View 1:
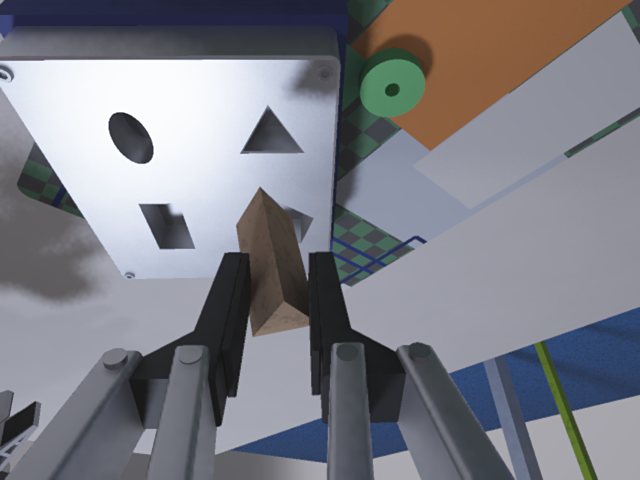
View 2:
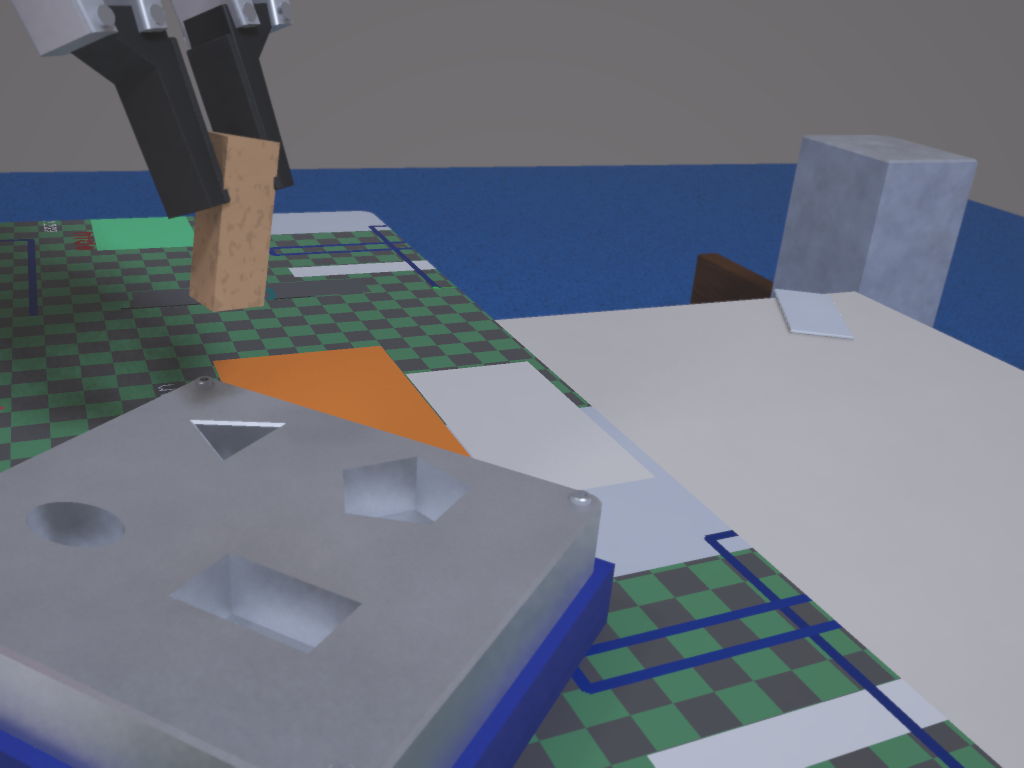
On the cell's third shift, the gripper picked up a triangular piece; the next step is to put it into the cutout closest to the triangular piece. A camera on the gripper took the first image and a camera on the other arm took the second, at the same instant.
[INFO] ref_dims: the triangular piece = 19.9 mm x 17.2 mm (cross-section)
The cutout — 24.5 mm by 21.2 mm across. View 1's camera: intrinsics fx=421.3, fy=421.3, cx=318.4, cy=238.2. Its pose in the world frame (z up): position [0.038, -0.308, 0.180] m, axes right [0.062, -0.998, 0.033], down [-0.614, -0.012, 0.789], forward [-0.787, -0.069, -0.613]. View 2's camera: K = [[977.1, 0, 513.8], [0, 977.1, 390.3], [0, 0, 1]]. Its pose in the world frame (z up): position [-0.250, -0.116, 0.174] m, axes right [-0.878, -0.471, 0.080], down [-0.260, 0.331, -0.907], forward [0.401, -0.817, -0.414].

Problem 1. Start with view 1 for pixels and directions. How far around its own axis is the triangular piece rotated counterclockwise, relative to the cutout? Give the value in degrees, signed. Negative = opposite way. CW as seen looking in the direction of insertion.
-1

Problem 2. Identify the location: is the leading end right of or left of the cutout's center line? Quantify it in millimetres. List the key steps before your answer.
Leading end at (262, 209), cutout at (270, 138)
Gap along the axis ≈ 39.2 mm
Pushed straight in, it lands at (267, 137)
Its miss has a component of 3.7 px left
Scale that way ≈ 2.5 px/mm
Offset = 3.7 / 2.5 = 1.5 mm
Answer: 1.5 mm left
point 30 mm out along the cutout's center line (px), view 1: (267, 191)
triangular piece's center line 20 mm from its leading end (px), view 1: (271, 255)
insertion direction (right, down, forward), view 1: [-0.03, -0.79, 0.61]
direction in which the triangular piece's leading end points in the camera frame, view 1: [-0.23, -0.77, 0.60]
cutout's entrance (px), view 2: (233, 434)
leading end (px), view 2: (222, 304)
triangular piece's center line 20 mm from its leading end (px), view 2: (228, 229)
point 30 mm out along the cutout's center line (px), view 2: (228, 335)
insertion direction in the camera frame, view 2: [-0.08, 0.91, 0.41]
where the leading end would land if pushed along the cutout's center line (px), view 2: (228, 435)

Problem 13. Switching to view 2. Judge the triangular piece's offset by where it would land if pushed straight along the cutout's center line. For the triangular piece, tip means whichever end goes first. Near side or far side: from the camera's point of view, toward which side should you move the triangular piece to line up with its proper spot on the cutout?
Far side
